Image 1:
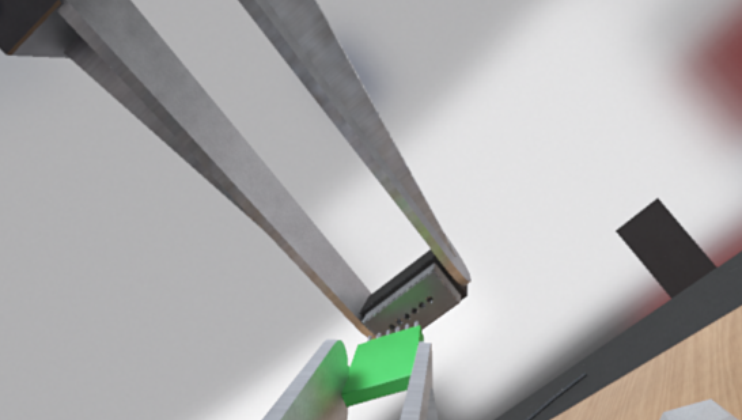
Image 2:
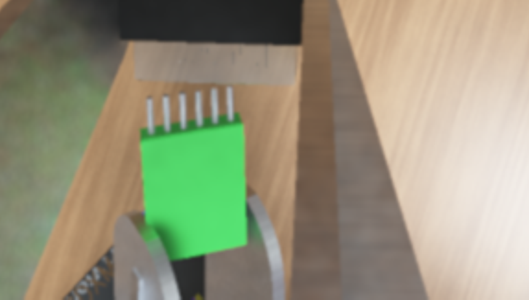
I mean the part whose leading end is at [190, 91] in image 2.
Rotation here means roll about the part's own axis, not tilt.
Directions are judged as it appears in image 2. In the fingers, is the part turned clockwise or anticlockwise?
clockwise
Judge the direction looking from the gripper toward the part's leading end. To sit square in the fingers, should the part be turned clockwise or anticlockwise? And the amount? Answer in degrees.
clockwise, 19°
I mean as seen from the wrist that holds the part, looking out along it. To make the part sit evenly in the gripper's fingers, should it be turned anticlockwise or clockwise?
clockwise
